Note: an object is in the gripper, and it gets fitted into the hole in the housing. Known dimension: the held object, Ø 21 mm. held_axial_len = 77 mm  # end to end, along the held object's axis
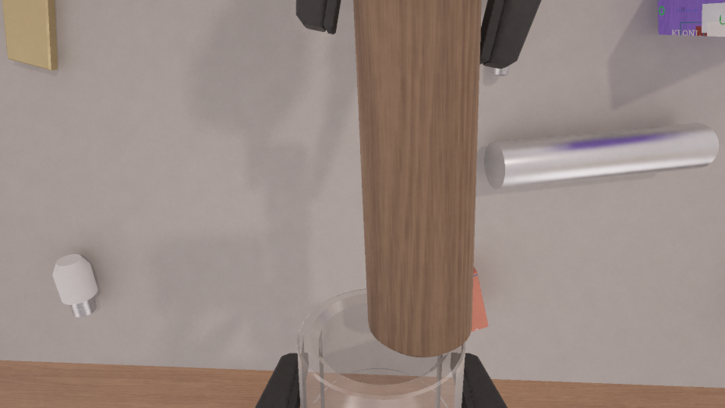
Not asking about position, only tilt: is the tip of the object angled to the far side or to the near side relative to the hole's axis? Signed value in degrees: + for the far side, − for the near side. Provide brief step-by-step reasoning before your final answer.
Tip at (418, 327)
50 mm back along its center line: (416, 76)
If it were straight, that would be at (427, 76)
The difference has a component of 0.4 px to the near side
At about 0.63 px/mm, that's 0.4 / 0.63 = 0.6 mm
Its back end leans asin(0.6 / 50) = 1° that way, so its tip points to the far side
Answer: 1

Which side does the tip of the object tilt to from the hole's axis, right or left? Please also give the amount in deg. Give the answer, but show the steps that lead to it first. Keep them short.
Tip at (418, 327)
50 mm back along its center line: (416, 76)
If it were straight, that would be at (427, 76)
The difference has a component of 10.9 px left
At about 5.74 px/mm, that's 10.9 / 5.74 = 1.9 mm
Its back end leans asin(1.9 / 50) = 2° that way, so its tip points right
Answer: 2° right
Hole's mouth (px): (380, 329)
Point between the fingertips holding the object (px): (405, 47)
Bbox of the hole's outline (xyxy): [318, 296, 443, 376]
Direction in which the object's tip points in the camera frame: [0.04, 0.97, 0.22]
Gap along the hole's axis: 1.5 mm
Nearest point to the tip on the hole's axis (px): (380, 323)
